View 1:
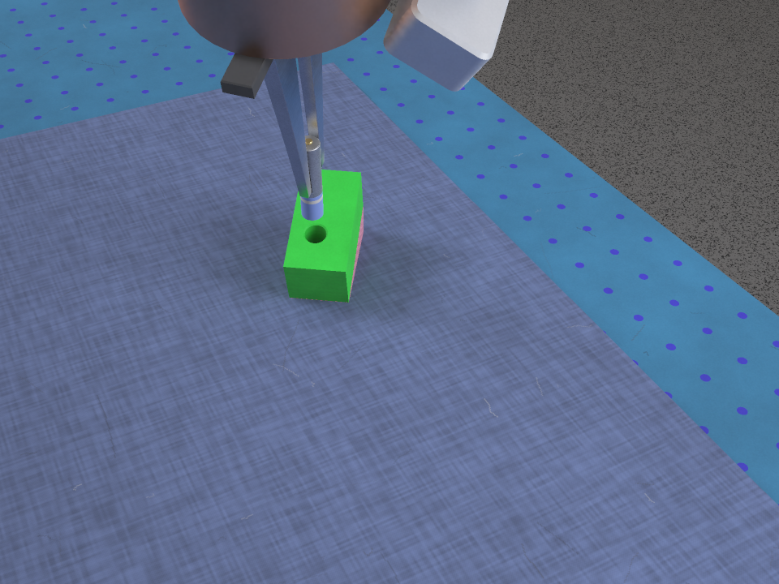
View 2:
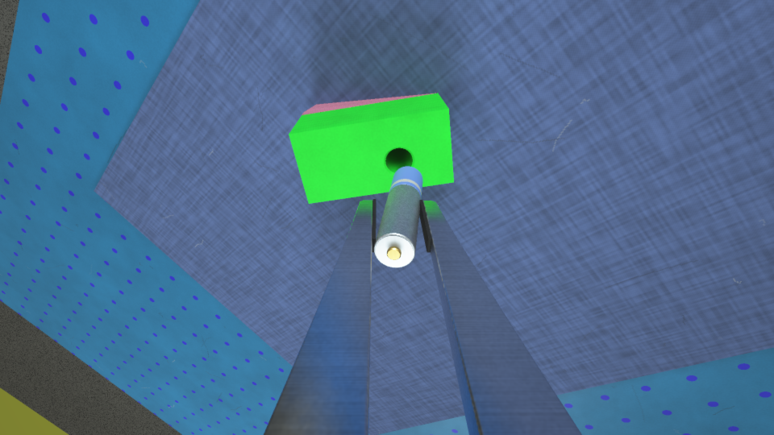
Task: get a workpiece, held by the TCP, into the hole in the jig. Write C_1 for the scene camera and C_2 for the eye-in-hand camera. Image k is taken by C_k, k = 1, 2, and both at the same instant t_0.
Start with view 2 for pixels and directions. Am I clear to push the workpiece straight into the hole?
Not yet. Swing the workpiece's back end 9 degrees to the right, pivoting on its tip. Shift the workpiece 2 mm to the left. Then guide it straight in.
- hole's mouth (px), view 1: [315, 233]
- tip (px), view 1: [312, 213]
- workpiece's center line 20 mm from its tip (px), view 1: [310, 182]
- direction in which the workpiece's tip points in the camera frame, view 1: [-0.02, 0.65, 0.76]
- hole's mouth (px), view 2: [399, 161]
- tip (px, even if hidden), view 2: [408, 179]
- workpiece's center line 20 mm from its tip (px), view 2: [402, 206]
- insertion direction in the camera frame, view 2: [-0.01, -0.49, 0.87]
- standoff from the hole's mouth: 20 mm
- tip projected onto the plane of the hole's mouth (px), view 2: [404, 159]
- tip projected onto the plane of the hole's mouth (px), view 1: [315, 237]
